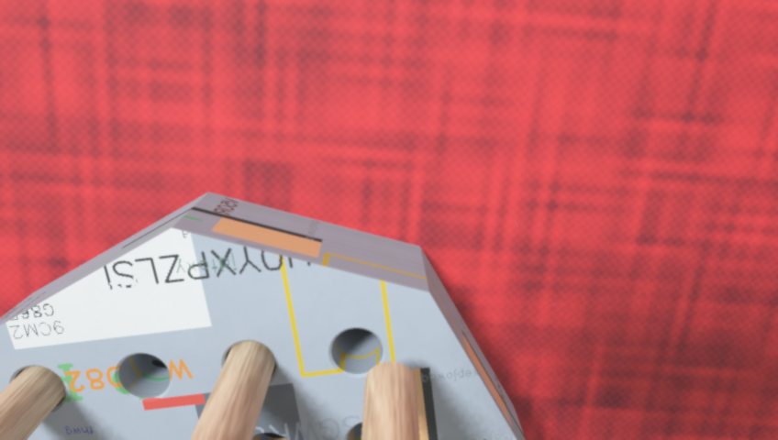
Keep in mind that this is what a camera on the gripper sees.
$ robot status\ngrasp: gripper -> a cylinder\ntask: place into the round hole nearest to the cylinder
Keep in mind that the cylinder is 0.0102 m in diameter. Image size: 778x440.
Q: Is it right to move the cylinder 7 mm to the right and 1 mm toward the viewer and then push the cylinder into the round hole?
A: Not yet. That move goes the wrong way. Swing the cylinder's back end 5° toward the viewer, pivoting on its tip. Shift the cylinder 7 mm to the left and 1 mm toward the viewer. Then push it straight in.
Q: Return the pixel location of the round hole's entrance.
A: [357, 352]
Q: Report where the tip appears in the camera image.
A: [390, 382]
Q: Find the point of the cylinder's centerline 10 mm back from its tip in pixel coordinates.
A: [390, 417]
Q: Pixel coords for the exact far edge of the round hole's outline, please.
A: [357, 375]
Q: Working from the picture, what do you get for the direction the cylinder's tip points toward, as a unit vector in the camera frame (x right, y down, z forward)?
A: [0.01, -0.37, 0.93]
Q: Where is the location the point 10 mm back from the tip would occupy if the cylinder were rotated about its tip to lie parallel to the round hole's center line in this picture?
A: [391, 413]
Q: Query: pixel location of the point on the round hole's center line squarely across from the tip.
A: [355, 380]
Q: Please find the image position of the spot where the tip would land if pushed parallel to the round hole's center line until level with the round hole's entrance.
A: [389, 355]
